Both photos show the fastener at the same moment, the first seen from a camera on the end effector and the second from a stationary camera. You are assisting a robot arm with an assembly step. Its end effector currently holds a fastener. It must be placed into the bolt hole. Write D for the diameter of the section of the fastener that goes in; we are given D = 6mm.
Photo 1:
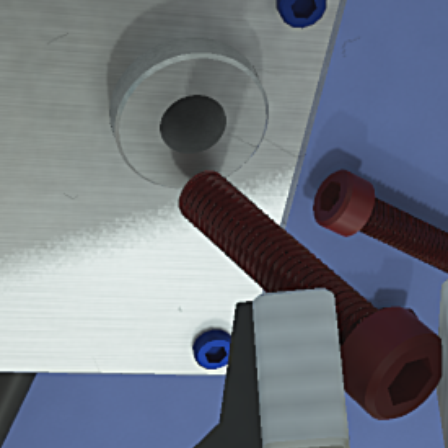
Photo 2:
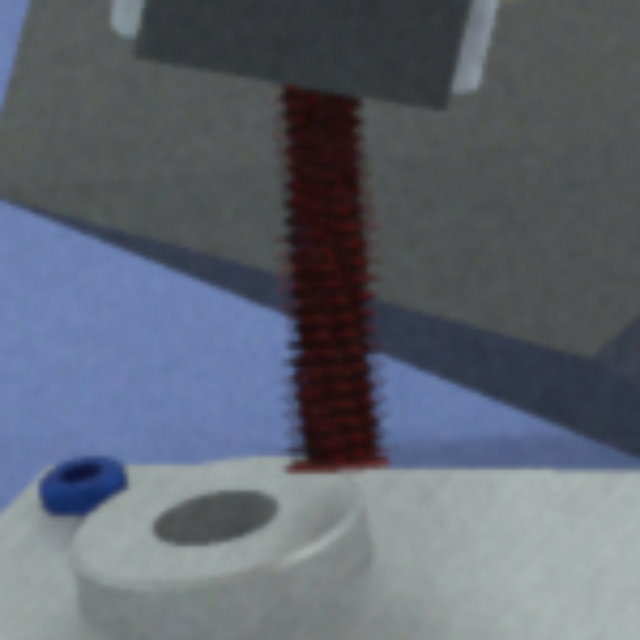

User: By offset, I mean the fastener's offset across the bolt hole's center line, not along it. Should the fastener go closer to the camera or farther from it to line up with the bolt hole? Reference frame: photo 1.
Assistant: Closer
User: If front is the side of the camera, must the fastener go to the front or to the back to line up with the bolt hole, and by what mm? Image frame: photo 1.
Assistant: To the front, 6.9 mm.
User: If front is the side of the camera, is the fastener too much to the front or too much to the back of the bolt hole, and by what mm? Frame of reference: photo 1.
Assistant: Too much to the back, 6.9 mm.
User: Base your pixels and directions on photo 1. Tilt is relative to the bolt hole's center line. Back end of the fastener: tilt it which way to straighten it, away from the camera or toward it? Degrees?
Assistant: Toward the camera, 8°
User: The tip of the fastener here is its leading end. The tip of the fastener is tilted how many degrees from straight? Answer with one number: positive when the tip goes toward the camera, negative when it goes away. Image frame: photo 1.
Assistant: +8°
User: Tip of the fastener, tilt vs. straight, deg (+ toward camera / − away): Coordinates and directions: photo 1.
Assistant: 8°
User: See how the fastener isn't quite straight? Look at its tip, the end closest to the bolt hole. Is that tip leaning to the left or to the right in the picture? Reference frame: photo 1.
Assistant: Left
